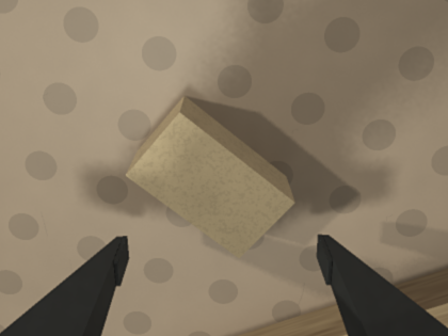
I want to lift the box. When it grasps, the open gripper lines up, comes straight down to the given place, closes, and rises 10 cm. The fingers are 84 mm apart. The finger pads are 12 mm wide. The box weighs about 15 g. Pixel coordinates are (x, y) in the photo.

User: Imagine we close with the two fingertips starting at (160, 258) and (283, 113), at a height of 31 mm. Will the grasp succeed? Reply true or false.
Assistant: false
